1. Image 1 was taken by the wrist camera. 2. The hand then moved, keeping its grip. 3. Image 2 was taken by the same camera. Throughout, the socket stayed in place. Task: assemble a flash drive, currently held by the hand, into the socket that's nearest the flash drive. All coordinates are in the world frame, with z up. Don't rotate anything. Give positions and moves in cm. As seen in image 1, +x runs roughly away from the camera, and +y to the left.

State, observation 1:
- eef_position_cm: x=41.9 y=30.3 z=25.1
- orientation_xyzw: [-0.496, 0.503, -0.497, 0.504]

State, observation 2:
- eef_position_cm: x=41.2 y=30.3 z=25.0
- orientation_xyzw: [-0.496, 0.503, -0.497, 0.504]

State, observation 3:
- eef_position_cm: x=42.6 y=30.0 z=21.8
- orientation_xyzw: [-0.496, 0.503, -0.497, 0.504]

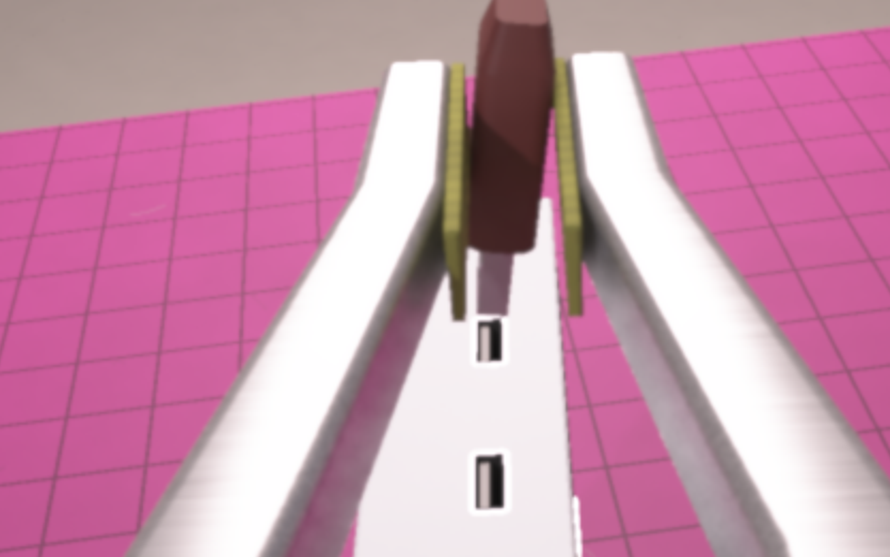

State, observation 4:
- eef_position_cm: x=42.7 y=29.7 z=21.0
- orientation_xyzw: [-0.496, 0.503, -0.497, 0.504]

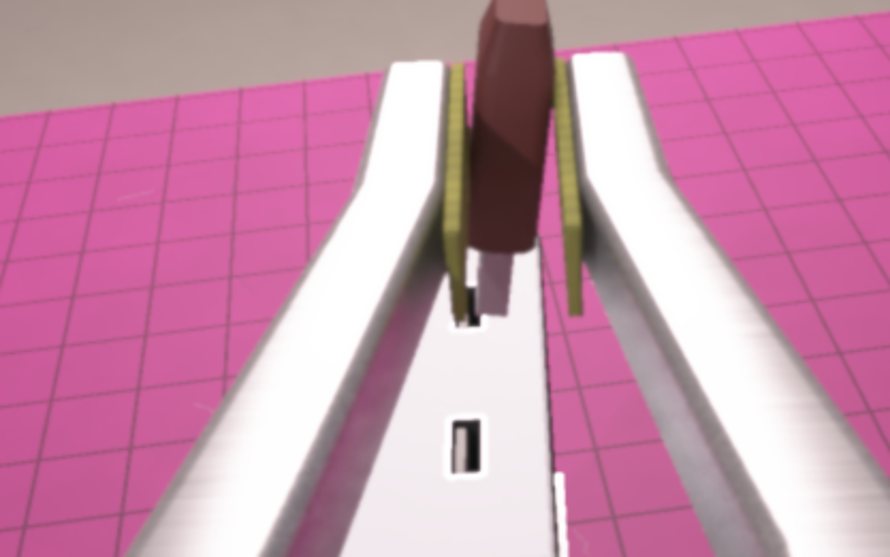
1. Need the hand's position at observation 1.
x=41.9 y=30.3 z=25.1
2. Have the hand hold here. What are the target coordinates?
x=42.7 y=29.7 z=21.0
